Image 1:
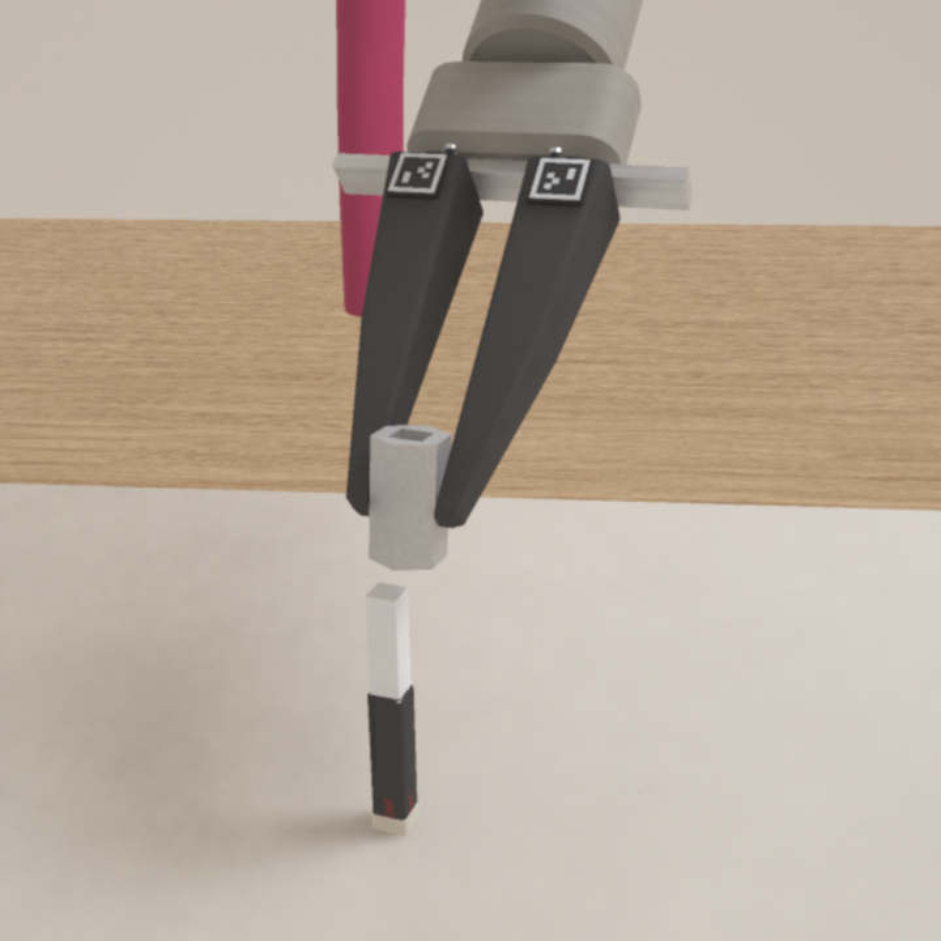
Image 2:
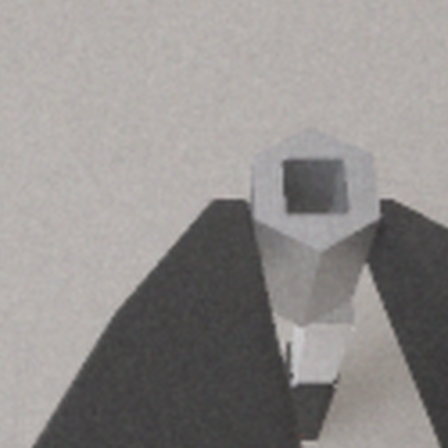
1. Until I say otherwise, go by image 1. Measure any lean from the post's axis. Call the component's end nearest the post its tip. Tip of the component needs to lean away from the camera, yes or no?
Yes
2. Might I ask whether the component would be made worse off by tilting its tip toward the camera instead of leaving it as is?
Yes
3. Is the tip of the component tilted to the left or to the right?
The tip is tilted to the left.
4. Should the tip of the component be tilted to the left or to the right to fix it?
The tip should be tilted to the right.
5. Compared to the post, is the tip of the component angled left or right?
Left.
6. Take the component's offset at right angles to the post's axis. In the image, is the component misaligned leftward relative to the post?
No
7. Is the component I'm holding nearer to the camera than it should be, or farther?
It's nearer than it should be.
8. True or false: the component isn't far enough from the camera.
True
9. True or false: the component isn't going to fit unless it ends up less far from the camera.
False
